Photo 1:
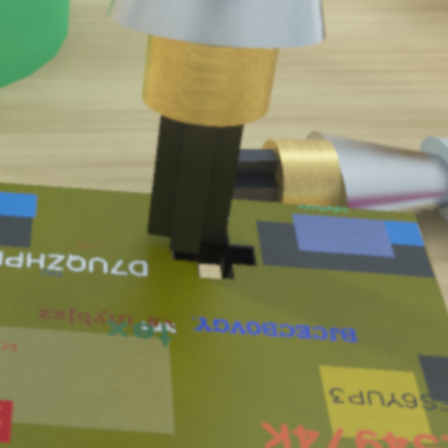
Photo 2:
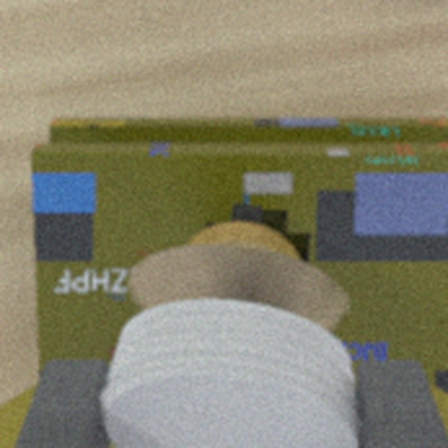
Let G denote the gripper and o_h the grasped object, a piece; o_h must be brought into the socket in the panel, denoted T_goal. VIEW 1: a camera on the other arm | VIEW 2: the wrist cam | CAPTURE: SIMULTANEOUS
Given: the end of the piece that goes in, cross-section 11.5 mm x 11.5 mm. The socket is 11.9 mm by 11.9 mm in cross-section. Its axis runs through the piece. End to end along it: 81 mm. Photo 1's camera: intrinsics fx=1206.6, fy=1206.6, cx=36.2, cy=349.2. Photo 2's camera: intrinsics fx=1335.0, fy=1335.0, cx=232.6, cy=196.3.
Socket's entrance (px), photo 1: (213, 252)
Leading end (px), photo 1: (186, 232)
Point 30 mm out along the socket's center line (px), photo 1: (249, 69)
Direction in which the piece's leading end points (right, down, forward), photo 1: [-0.04, 0.79, 0.61]
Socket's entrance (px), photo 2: (269, 248)
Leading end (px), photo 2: (242, 240)
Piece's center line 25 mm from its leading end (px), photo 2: (239, 282)
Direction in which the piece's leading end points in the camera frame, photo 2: [0.02, -0.19, 0.98]
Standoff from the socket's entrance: 2.0 mm
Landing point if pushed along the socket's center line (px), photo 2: (242, 236)
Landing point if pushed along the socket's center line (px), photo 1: (184, 243)

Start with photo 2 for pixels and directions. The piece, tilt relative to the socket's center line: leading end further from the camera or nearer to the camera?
Further

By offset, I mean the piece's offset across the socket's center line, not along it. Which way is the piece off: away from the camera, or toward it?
toward

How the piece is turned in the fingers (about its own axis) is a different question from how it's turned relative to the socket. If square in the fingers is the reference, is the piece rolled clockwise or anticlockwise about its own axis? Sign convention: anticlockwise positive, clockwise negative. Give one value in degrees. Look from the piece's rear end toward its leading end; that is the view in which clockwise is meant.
-8

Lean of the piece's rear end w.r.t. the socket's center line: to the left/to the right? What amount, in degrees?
1 degree left

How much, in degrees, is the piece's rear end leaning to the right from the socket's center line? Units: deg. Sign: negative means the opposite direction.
-1

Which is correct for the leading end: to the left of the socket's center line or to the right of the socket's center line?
Left

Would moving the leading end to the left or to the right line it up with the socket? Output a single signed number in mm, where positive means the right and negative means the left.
4.1

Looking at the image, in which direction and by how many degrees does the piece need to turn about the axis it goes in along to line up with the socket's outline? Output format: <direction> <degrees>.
counterclockwise 8

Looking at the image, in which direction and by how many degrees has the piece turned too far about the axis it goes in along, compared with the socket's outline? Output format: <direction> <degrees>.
clockwise 8

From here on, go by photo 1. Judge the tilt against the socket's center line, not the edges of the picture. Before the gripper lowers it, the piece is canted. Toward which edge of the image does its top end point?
Left

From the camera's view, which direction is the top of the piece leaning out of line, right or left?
Left
